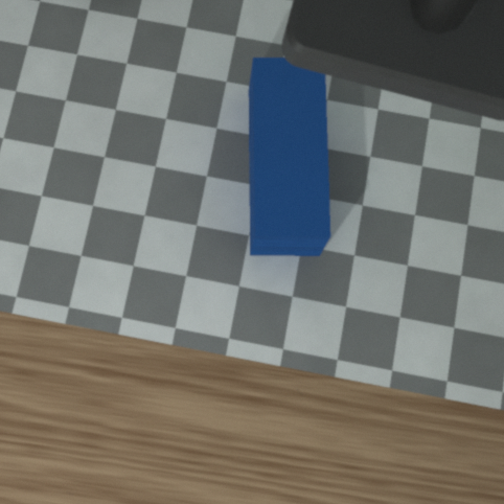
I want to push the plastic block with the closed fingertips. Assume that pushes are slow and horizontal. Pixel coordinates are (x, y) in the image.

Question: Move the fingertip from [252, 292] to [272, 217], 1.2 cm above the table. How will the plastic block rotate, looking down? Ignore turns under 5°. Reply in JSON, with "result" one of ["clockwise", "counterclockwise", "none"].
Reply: {"result": "none"}
